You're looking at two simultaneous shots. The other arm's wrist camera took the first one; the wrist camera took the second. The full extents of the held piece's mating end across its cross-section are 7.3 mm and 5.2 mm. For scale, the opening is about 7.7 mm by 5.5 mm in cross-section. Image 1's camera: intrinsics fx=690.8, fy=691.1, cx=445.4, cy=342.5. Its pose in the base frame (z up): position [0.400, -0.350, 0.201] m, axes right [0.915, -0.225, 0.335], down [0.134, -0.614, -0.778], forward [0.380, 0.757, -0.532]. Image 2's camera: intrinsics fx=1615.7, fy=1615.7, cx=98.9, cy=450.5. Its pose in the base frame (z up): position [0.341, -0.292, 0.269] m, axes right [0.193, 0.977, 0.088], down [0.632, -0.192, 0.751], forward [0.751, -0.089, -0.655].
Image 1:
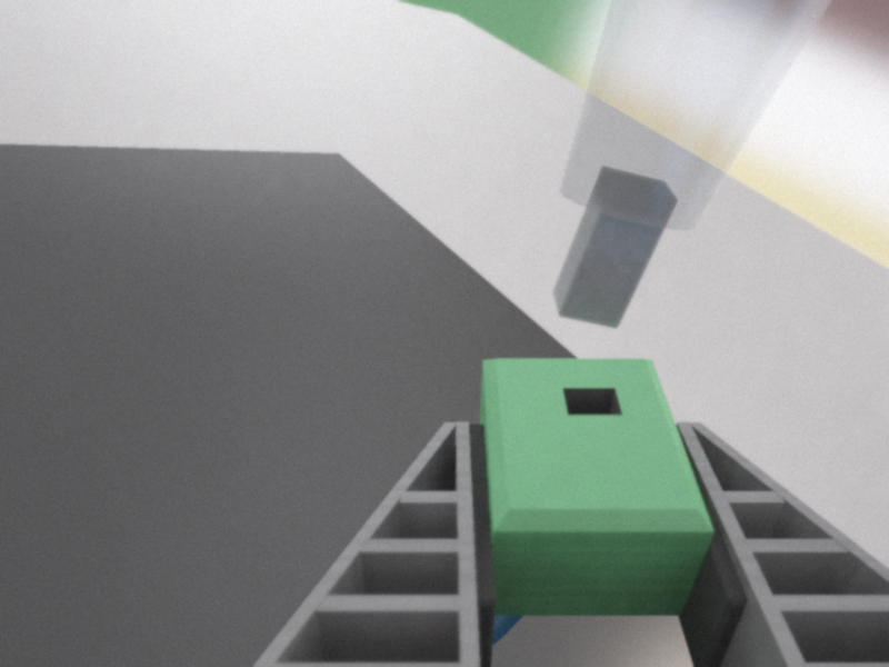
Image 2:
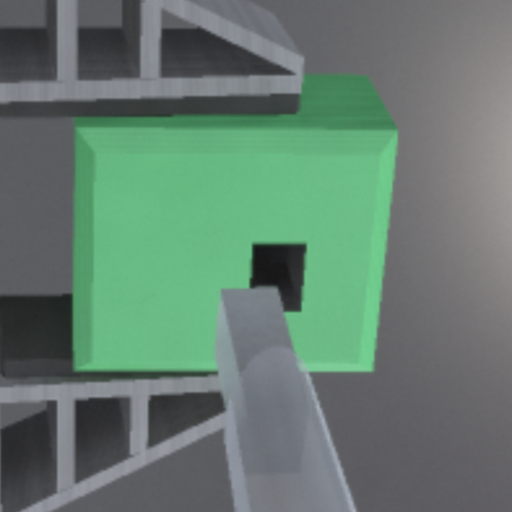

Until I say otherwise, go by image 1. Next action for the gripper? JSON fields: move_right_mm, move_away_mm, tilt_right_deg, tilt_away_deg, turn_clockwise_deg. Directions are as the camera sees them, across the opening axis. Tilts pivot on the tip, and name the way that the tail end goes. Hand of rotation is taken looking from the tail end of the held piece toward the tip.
{"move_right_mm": 2.9, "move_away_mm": 6.5, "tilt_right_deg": -12, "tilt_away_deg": -8, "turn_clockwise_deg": 0}
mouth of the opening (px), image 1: [592, 401]
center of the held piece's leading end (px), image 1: [584, 311]
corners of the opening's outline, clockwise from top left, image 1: [562, 387], [615, 387], [622, 414], [567, 414]
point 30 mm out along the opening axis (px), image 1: [626, 213]
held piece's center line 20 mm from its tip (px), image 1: [653, 150]
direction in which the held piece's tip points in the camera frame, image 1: [-0.24, 0.80, 0.56]
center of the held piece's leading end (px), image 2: [244, 318]
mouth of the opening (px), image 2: [277, 277]
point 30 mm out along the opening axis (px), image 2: [316, 414]
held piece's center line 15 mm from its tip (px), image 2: [271, 430]
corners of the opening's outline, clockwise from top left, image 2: [252, 242], [306, 242], [301, 312], [248, 311]
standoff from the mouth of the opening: 20.0 mm
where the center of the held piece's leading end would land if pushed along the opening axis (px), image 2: [225, 236]
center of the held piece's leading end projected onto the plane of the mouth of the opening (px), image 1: [565, 429]
